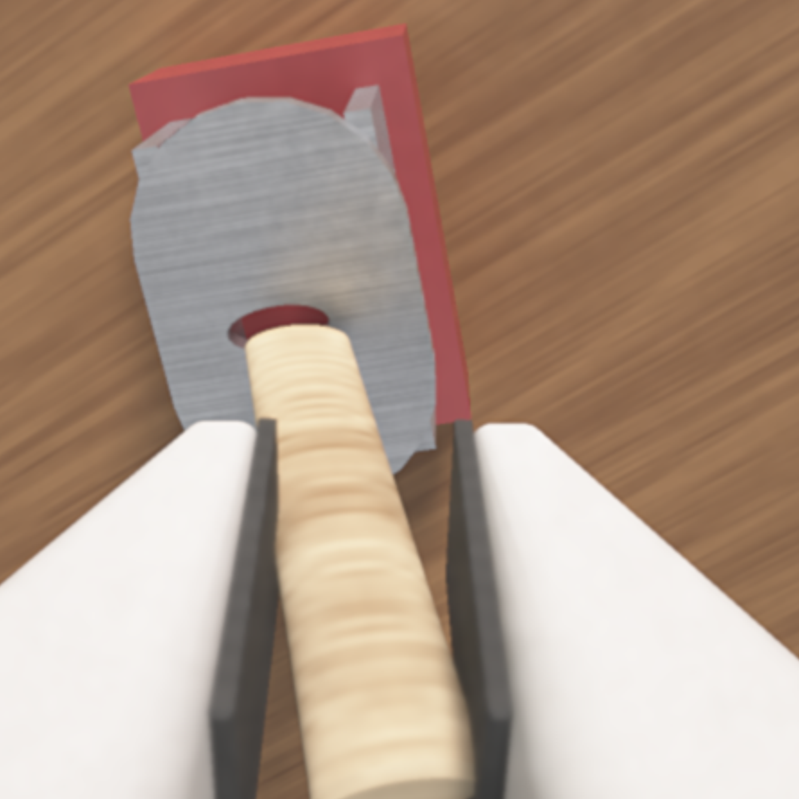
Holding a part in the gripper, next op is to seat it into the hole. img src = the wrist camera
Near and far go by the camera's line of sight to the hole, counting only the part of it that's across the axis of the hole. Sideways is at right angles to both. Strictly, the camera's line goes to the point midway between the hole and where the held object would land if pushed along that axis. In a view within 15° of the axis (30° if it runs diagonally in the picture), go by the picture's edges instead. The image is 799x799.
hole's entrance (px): (278, 328)
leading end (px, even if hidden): (296, 342)
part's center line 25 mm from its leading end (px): (326, 471)
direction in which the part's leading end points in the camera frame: [-0.21, -0.44, 0.88]
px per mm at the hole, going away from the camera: 8.0
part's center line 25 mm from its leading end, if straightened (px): (263, 441)
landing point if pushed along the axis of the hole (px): (301, 329)
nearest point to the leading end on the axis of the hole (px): (273, 341)
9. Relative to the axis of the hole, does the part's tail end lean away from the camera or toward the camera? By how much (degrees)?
3 degrees away
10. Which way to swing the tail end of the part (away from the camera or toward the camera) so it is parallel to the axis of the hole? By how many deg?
3 degrees toward
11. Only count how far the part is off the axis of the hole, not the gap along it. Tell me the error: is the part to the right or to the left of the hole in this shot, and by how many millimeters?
To the right, 2.5 millimeters
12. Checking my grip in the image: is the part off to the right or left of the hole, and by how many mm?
Right, 2.5 mm
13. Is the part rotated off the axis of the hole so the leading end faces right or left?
left
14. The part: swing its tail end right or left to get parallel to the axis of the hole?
left
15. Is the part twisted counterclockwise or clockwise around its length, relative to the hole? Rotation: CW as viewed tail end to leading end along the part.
clockwise
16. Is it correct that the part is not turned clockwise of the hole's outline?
No
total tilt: 15 degrees
